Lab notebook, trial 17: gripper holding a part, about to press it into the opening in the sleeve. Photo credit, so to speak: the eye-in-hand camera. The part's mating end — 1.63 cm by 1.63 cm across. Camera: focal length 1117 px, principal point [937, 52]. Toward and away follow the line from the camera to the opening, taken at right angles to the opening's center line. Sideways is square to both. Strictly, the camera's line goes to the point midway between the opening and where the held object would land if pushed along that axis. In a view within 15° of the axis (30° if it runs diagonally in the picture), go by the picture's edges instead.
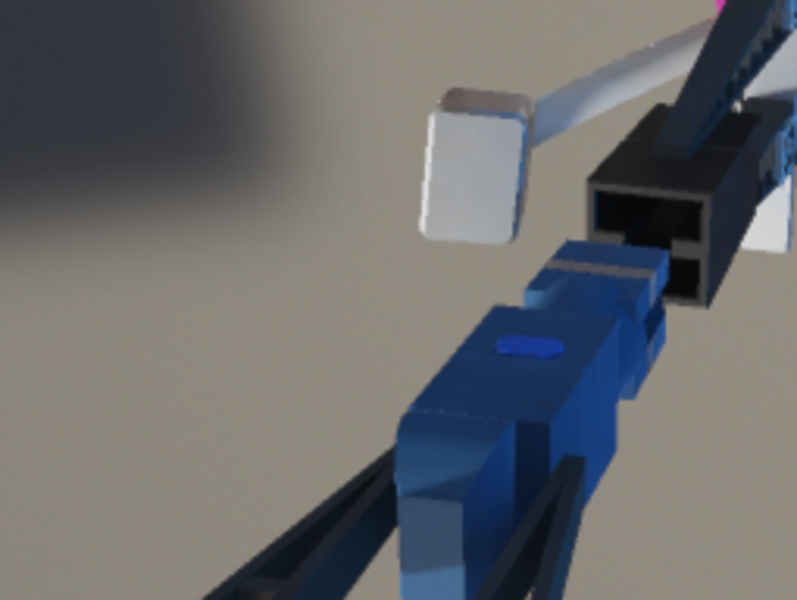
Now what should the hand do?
It's lined up and straight, so slide it straight in.
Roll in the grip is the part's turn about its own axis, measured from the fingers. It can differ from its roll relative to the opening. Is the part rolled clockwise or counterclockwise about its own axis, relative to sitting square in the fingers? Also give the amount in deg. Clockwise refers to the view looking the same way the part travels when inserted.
0°
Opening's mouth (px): [647, 245]
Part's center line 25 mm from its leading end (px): [573, 355]
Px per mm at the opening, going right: 5.7
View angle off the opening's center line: 30°
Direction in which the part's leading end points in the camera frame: [0.05, -0.26, 0.96]
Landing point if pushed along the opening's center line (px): [647, 245]
